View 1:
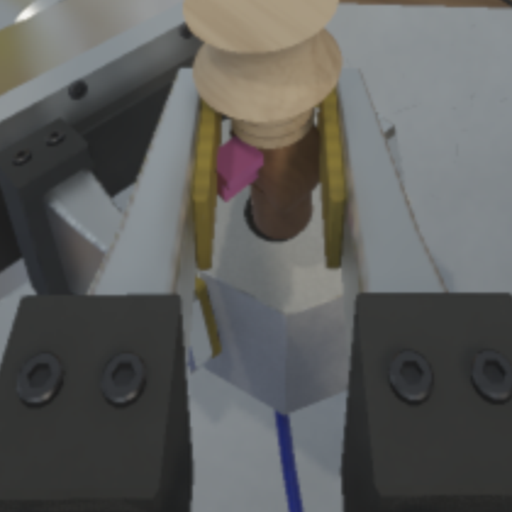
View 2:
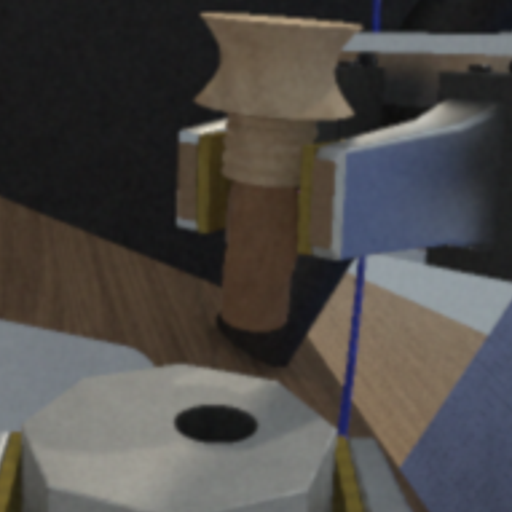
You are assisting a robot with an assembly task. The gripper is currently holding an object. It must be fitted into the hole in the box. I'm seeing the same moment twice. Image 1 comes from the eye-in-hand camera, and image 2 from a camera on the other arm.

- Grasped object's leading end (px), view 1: x=283, y=212
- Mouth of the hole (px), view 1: x=276, y=211
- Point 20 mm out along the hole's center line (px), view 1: x=277, y=140
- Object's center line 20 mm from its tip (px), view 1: x=274, y=129
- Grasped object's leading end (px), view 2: x=253, y=317
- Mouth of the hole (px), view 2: x=215, y=423
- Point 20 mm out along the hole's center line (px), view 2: x=219, y=297
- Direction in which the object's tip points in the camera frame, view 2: [-0.07, 0.97, 0.23]
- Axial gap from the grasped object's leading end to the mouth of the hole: 14.0 mm
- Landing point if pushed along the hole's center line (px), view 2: x=250, y=399
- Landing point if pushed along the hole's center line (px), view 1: x=282, y=262
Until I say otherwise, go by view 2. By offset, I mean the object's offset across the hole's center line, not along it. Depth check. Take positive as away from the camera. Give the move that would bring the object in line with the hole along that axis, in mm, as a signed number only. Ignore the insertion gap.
-8.9
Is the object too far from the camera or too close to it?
Too far from the camera, by 8.9 mm.
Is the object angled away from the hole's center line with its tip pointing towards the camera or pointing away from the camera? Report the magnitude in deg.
4° away
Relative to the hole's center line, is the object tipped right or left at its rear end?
Right
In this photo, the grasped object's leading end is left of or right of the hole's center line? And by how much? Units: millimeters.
5.3 mm right
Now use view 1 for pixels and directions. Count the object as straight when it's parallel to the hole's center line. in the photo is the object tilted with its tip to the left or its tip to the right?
right
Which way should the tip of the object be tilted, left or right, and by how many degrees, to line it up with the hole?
Left, 5 degrees
